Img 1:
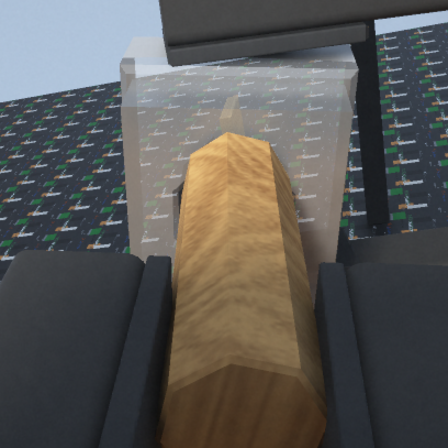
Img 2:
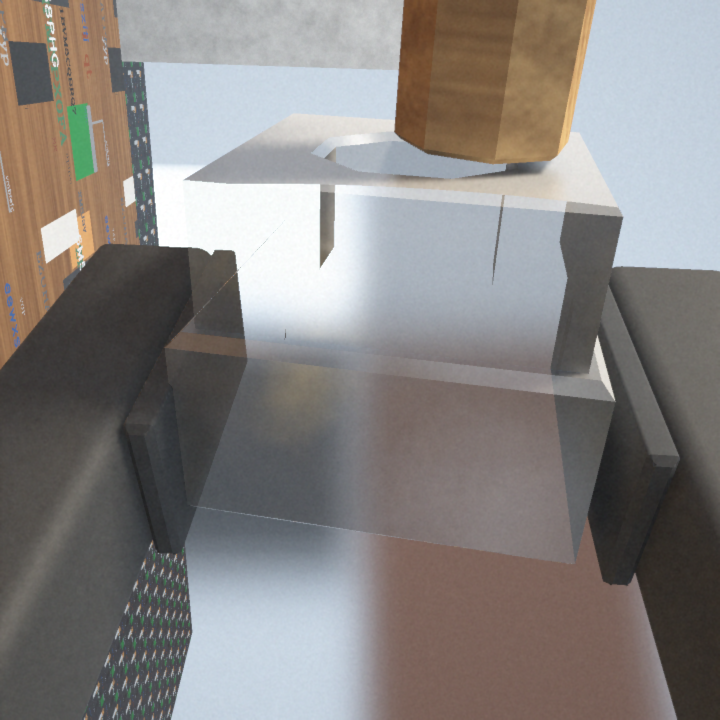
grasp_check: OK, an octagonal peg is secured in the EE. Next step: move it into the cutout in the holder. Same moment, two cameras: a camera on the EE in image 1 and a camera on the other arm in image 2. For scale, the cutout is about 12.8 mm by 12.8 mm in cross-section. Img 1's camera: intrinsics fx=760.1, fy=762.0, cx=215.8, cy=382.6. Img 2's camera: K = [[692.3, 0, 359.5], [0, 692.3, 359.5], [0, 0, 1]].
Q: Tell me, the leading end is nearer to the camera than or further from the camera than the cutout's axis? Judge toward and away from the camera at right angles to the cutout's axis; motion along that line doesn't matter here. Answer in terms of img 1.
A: nearer

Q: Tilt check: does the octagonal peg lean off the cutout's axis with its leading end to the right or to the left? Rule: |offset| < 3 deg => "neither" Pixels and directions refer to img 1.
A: neither

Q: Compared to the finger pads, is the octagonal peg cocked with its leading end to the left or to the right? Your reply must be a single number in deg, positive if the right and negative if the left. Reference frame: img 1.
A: -2

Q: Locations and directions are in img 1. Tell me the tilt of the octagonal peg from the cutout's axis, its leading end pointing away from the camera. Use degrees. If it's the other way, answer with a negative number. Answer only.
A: 1
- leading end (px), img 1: (235, 184)
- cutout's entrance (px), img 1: (233, 217)
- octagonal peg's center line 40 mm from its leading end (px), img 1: (242, 407)
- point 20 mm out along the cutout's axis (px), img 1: (228, 309)
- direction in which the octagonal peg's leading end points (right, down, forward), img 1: [0.01, -0.59, 0.81]
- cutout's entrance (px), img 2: (416, 151)
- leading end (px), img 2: (480, 142)
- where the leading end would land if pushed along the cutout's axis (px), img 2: (478, 156)
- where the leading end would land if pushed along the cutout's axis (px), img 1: (235, 180)

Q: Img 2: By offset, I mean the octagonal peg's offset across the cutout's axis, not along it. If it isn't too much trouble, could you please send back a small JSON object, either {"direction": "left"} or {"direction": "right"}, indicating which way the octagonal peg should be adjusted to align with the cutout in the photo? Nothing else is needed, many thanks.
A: {"direction": "left"}

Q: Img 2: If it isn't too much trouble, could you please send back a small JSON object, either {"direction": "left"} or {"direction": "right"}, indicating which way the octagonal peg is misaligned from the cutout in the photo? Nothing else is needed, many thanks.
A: {"direction": "right"}
